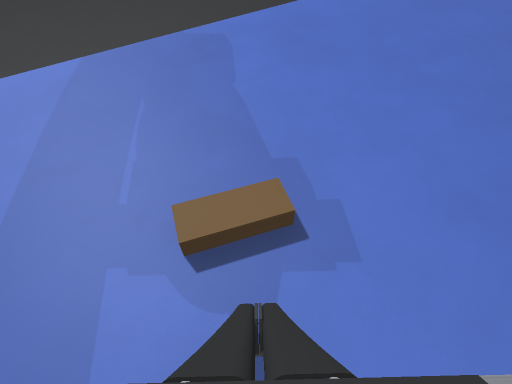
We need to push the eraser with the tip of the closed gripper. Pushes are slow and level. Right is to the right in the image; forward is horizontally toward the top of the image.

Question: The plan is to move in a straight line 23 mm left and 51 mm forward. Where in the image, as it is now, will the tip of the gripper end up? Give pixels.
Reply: (214, 220)

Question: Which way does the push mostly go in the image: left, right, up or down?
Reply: up

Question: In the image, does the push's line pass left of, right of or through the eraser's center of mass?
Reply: Left of it

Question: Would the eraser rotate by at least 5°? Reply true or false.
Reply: true

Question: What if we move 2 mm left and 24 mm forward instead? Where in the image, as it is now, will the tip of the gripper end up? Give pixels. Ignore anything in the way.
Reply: (253, 267)

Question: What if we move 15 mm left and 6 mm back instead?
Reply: (220, 334)

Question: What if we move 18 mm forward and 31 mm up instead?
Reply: (257, 244)

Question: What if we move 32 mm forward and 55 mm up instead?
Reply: (256, 176)
